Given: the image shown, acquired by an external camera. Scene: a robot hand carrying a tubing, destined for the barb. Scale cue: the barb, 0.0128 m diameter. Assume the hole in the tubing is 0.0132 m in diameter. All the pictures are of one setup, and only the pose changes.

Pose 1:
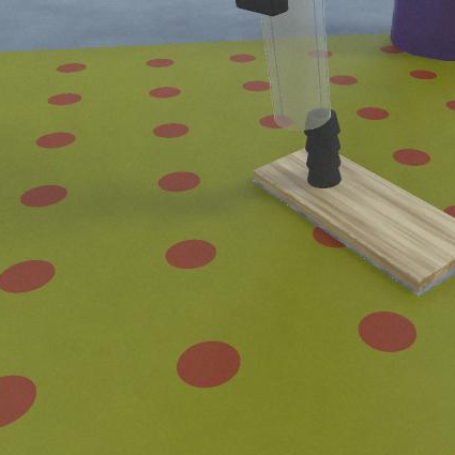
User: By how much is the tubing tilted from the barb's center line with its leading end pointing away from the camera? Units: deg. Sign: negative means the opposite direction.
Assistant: 2
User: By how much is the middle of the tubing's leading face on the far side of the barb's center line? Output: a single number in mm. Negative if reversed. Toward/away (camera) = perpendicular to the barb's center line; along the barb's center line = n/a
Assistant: -8
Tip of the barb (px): (321, 114)
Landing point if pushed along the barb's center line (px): (303, 126)
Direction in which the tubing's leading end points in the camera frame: [0.07, 0.75, 0.66]
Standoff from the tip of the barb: 3 mm

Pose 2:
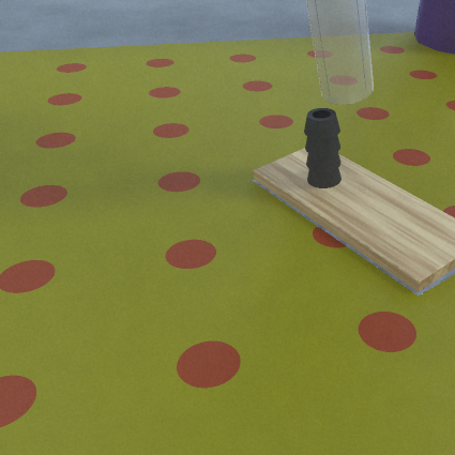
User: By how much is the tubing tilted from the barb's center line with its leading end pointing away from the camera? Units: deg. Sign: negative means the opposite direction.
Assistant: 5
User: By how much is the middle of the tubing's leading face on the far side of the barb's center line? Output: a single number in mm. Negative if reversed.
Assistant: 9
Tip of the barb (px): (321, 114)
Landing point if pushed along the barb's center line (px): (347, 102)
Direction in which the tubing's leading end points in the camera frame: [0.15, 0.70, 0.70]
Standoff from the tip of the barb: 4 mm

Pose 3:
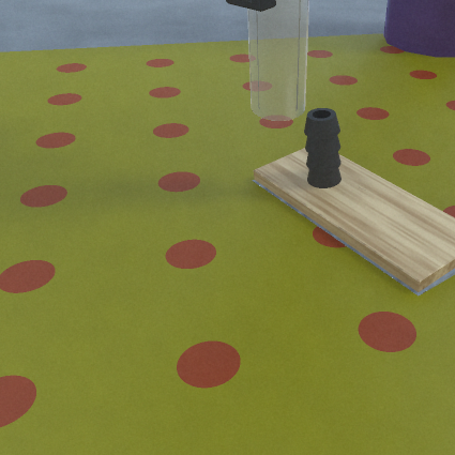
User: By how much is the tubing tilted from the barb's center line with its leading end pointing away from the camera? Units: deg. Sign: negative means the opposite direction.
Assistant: 5
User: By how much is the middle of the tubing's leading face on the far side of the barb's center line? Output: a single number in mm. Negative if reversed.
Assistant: 1
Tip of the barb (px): (321, 114)
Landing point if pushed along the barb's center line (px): (278, 115)
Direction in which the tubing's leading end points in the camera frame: [-0.06, 0.71, 0.70]
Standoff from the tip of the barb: 3 mm

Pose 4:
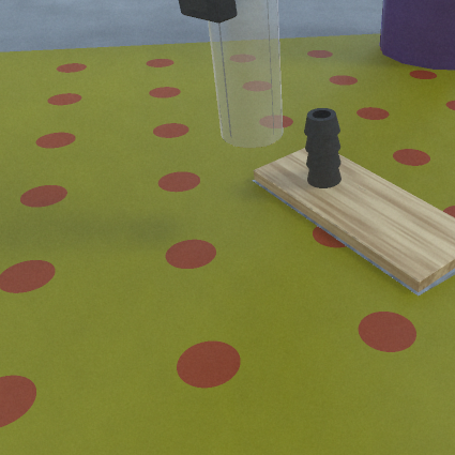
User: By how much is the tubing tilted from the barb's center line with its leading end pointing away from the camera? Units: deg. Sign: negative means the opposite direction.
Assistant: 1
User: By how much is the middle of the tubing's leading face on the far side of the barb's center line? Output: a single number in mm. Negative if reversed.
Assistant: -25
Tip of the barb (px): (321, 114)
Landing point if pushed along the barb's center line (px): (255, 155)
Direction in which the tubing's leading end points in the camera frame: [-0.01, 0.76, 0.65]
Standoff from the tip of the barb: 7 mm

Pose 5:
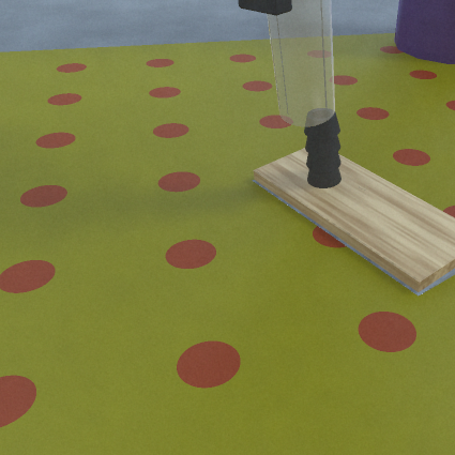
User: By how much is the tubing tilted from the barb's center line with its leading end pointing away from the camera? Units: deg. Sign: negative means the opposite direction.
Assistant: 10
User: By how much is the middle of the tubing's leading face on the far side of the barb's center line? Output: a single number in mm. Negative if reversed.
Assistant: -6
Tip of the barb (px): (321, 114)
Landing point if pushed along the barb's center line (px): (308, 122)
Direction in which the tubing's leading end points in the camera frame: [0.05, 0.65, 0.76]
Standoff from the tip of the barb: 4 mm

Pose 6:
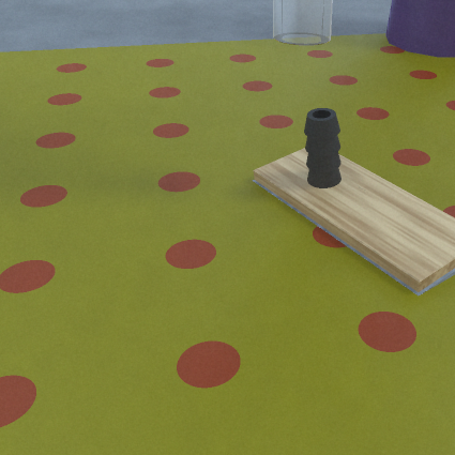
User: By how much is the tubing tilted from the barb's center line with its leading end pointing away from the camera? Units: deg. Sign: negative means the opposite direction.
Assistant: -6
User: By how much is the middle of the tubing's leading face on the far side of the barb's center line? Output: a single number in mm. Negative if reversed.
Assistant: 4
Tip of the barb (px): (321, 114)
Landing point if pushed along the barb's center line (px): (306, 110)
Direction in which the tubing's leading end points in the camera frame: [-0.04, 0.83, 0.55]
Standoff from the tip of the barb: 25 mm

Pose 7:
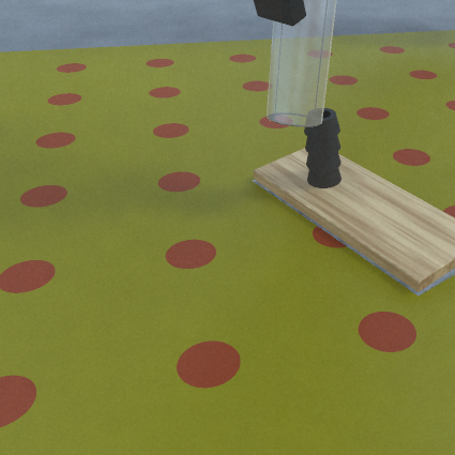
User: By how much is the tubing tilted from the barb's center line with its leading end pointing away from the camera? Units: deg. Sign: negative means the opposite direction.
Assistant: -13
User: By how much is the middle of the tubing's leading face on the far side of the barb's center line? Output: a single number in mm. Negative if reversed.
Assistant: -8
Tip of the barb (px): (321, 114)
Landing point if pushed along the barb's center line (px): (294, 126)
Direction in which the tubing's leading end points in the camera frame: [-0.12, 0.89, 0.45]
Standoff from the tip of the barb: 3 mm

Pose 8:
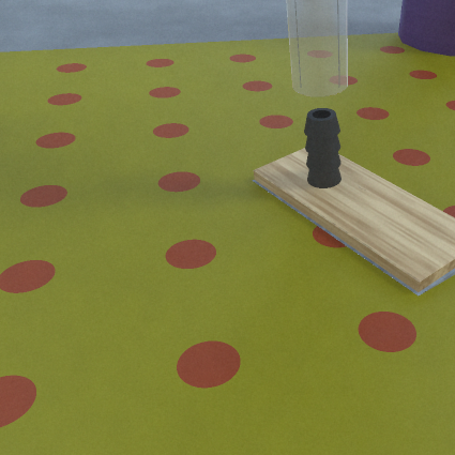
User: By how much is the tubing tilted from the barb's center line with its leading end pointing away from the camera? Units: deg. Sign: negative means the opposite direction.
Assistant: 0
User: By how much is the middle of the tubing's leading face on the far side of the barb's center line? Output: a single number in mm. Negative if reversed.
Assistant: 0
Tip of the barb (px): (321, 114)
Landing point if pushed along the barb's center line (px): (321, 114)
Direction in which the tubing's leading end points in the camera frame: [0.04, 0.77, 0.64]
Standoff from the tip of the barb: 10 mm
